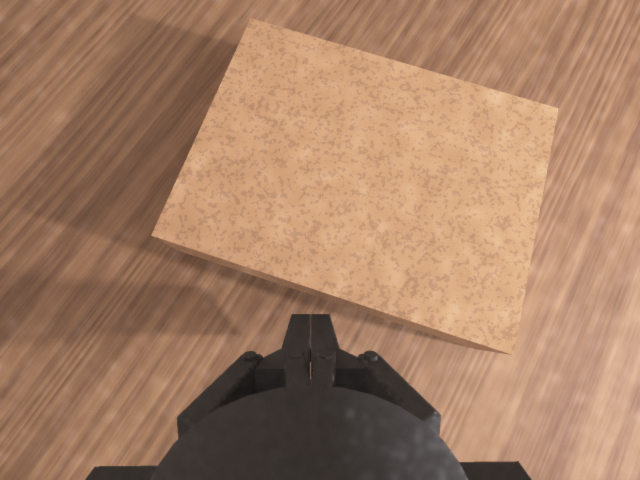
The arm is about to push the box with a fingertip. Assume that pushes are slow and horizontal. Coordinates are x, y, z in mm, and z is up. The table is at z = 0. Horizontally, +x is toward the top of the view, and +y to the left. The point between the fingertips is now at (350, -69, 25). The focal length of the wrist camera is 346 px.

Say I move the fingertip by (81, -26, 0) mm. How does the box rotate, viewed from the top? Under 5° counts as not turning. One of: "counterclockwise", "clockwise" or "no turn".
no turn
